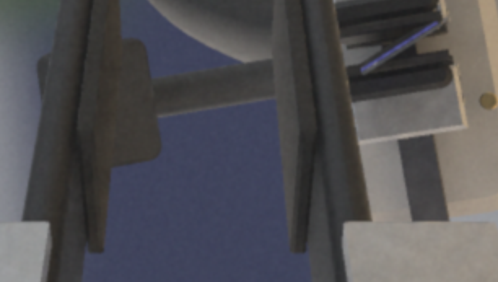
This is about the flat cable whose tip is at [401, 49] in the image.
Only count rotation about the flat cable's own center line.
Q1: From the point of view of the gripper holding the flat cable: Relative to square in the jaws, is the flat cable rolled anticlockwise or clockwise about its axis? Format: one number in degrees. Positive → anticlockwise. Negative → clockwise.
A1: -23
